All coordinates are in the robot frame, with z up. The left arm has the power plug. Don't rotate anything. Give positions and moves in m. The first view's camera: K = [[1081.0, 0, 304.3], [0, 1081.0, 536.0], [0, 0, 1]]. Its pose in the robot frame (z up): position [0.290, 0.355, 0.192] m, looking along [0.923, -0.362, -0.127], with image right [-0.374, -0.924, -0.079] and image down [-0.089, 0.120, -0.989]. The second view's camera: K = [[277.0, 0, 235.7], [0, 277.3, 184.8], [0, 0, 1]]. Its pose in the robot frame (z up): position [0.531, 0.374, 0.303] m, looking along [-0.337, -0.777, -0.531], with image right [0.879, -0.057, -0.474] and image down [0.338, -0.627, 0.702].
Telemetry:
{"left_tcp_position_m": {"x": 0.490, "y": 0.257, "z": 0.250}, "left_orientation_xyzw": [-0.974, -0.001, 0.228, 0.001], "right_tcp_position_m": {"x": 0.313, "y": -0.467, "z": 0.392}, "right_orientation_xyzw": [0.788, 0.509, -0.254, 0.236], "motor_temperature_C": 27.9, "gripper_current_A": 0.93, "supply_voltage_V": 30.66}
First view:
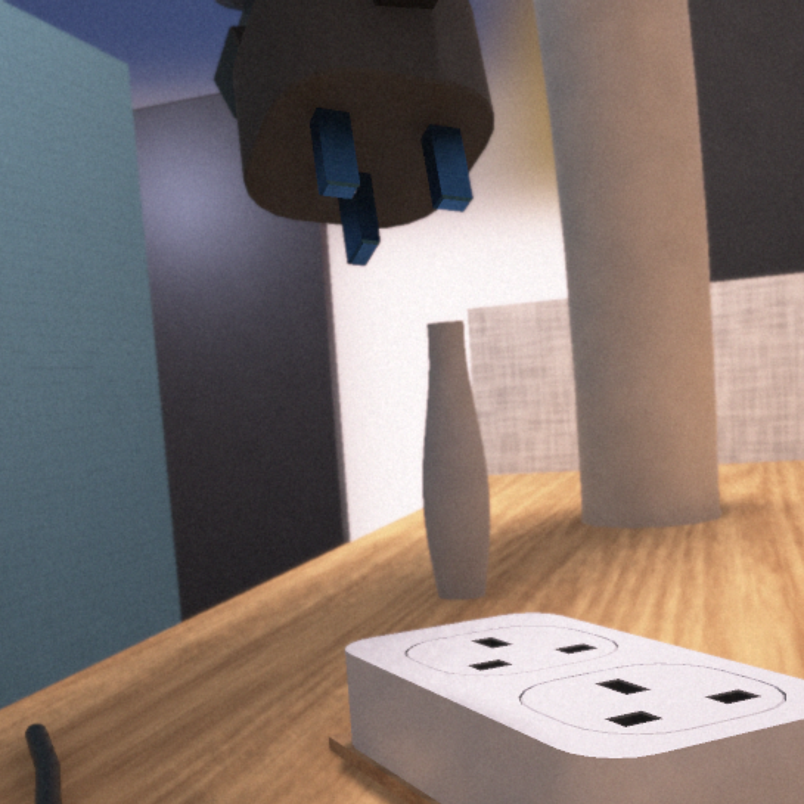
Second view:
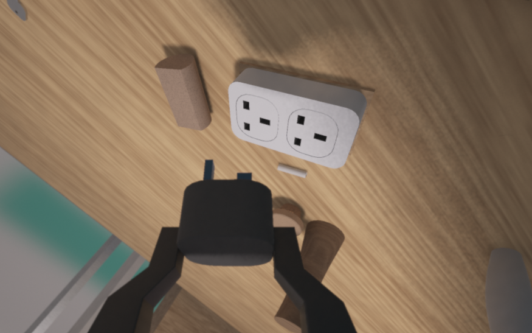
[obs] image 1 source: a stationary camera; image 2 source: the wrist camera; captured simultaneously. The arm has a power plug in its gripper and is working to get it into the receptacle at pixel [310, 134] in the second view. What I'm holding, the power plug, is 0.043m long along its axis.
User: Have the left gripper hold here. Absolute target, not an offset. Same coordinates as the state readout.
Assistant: {"x": 0.490, "y": 0.257, "z": 0.250}

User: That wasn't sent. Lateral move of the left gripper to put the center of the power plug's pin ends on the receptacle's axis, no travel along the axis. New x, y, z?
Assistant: {"x": 0.510, "y": 0.222, "z": 0.250}
